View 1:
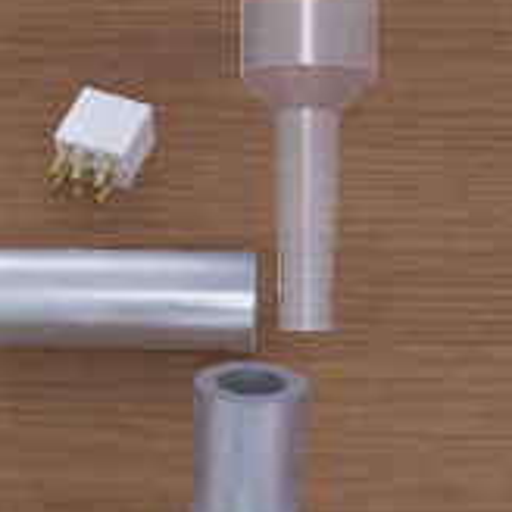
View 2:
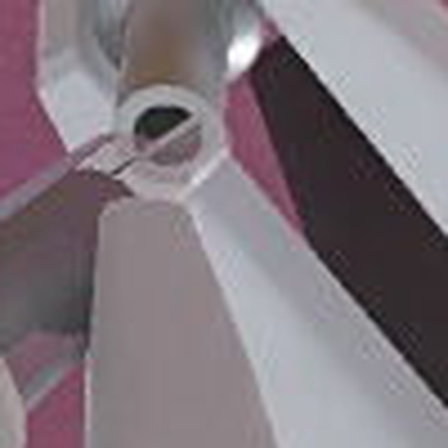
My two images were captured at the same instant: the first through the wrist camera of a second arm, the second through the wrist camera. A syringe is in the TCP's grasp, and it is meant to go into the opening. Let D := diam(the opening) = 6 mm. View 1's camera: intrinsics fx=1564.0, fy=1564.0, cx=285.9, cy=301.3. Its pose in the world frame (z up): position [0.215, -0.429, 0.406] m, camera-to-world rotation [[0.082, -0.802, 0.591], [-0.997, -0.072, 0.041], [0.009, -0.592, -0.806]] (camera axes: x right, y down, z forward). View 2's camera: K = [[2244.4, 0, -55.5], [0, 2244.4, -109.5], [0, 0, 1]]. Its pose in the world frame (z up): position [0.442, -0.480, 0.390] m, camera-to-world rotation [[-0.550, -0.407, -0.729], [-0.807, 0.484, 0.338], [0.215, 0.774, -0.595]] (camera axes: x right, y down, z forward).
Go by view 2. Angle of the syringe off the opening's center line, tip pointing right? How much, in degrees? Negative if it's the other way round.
15
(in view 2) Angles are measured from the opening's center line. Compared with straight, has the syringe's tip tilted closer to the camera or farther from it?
Farther from the camera.
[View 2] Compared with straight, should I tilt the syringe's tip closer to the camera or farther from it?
Closer to the camera.
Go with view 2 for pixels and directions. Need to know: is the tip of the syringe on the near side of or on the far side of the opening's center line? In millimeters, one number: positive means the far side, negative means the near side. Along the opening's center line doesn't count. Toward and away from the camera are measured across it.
-2.7
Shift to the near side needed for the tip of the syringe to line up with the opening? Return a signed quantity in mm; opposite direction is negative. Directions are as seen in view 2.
-2.7
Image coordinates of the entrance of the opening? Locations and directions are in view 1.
(251, 382)
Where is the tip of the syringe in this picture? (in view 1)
(305, 330)
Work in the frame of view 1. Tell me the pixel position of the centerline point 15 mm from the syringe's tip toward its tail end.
(307, 148)
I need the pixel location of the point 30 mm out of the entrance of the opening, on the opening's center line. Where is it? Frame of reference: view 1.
(270, 17)
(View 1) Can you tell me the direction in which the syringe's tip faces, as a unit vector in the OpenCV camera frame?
[-0.01, 1.00, -0.04]
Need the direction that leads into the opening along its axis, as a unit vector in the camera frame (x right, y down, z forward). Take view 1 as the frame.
[-0.05, 0.95, 0.32]
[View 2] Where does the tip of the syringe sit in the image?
(205, 139)
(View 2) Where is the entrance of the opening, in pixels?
(167, 135)
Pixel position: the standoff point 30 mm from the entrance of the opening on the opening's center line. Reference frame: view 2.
(145, 342)
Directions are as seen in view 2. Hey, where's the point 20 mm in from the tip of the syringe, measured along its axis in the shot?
(130, 202)
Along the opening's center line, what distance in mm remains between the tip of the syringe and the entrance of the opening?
4.7 mm
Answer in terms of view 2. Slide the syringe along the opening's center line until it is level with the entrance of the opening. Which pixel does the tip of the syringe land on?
(207, 111)
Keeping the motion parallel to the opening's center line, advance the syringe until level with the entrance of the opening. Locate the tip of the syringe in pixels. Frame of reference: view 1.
(302, 384)
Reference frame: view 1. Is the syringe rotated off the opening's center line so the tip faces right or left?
right
